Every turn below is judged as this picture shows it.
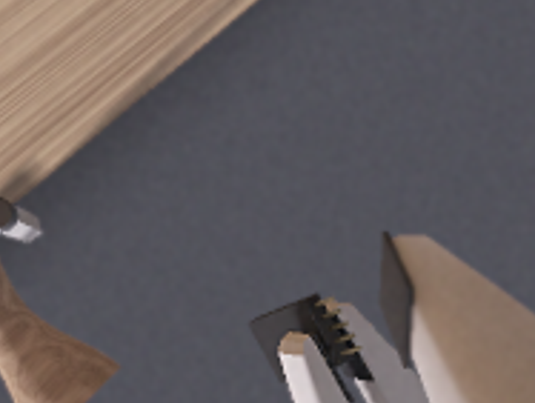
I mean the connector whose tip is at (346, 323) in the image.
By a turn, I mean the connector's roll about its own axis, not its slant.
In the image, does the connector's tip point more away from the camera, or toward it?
Toward
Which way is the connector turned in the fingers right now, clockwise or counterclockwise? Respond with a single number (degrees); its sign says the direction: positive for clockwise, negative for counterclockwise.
13
